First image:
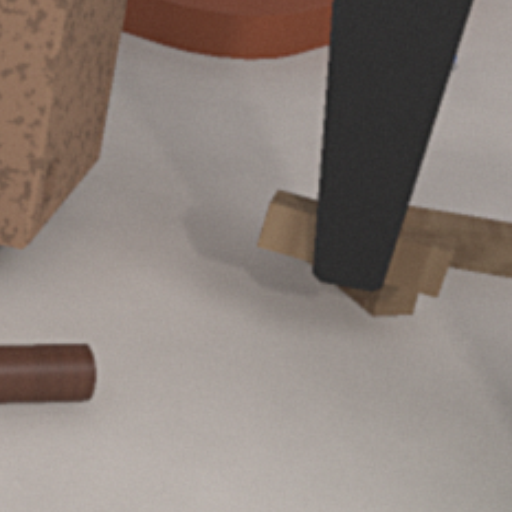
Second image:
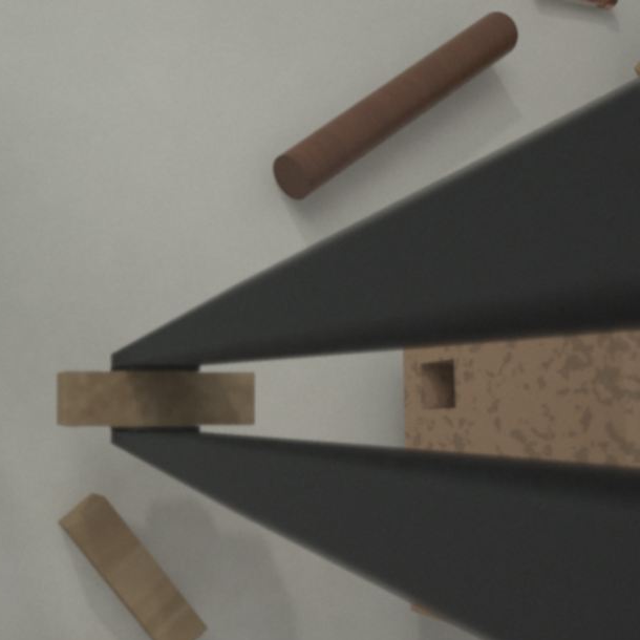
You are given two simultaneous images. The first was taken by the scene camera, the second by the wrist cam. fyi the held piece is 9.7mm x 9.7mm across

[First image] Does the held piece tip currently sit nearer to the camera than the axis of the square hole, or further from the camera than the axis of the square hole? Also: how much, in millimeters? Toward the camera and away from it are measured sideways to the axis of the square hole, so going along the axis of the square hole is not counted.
2 mm further
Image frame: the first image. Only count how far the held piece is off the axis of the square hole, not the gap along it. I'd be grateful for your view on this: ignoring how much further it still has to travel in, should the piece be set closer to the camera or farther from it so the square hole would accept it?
closer
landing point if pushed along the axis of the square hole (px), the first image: [54, 170]
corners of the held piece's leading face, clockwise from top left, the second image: [235, 373], [255, 372], [255, 425], [235, 423]
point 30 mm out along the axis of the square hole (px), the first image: [192, 213]
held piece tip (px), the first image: [266, 217]
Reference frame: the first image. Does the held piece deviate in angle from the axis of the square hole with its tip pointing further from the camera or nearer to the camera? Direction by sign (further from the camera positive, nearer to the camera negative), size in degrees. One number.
-1
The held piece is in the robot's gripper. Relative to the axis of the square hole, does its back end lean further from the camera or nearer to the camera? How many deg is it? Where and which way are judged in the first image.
1 deg further
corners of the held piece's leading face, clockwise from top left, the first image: [277, 188], [264, 232], [256, 246], [269, 202]
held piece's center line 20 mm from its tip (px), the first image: [367, 245]
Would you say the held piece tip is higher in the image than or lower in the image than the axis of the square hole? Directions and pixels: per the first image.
higher
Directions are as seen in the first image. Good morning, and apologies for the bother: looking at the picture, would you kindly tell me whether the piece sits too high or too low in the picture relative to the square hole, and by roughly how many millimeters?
Too high, by 2 mm
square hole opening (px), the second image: [437, 385]
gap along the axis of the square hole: 44 mm
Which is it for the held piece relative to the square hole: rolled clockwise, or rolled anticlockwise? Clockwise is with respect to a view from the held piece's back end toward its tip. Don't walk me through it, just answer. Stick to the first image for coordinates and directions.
clockwise
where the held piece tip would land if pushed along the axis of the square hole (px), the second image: [443, 398]
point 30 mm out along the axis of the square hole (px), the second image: [307, 384]
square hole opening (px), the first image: [50, 181]
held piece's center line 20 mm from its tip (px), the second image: [142, 398]
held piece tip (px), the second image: [245, 398]
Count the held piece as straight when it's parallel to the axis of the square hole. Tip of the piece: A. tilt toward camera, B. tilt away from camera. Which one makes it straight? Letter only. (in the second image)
B
